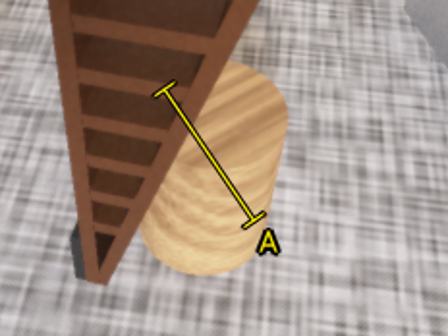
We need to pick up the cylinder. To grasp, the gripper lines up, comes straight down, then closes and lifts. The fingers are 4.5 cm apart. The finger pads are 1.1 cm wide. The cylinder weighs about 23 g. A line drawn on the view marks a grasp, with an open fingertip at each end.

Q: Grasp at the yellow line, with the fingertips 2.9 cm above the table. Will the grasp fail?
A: No.
